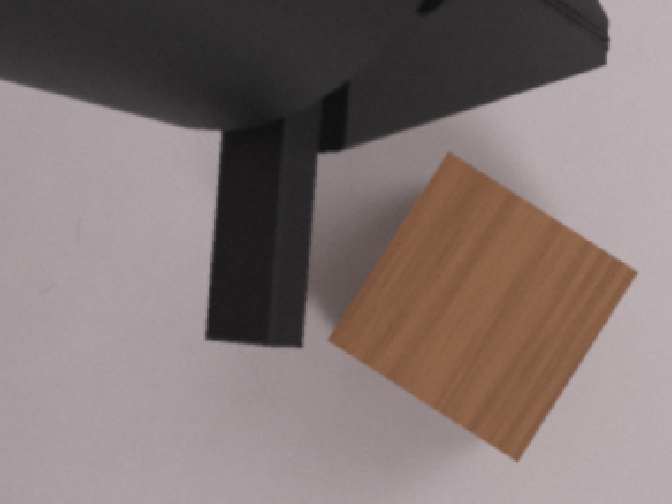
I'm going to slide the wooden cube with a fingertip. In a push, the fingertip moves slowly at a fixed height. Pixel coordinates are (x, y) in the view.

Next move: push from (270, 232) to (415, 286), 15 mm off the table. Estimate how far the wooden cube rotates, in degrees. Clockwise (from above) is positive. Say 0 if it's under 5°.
0
